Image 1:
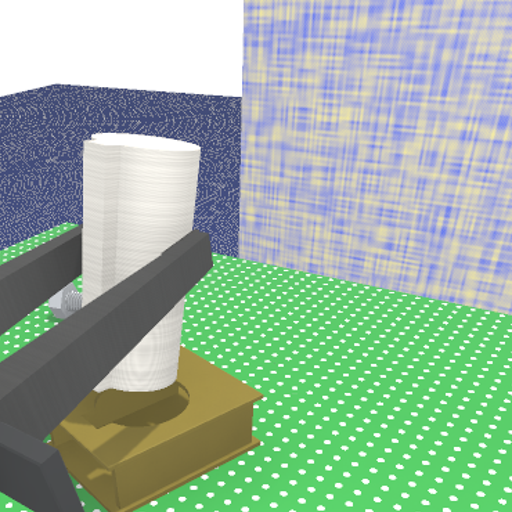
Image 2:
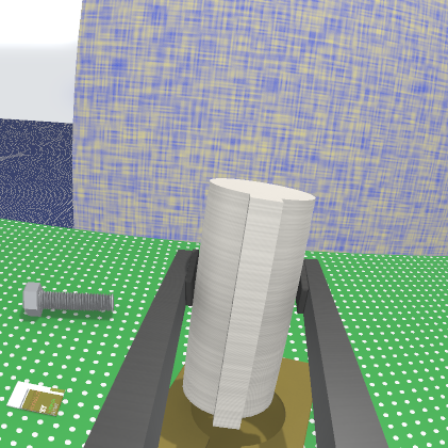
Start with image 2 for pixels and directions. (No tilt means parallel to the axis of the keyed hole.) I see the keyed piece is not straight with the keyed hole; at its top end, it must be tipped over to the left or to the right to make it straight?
It must be tipped to the left.

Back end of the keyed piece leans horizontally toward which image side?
Right

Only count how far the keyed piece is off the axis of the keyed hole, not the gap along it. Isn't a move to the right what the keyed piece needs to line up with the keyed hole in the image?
Yes

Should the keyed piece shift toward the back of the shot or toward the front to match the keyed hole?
Toward the front

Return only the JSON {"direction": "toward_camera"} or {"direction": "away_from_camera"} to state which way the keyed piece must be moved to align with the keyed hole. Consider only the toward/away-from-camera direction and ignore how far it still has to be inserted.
{"direction": "toward_camera"}

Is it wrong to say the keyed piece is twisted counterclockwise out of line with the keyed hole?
No

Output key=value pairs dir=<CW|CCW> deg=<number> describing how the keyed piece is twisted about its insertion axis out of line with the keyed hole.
dir=CCW deg=13.9

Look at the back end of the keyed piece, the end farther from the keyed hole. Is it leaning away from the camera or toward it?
Away
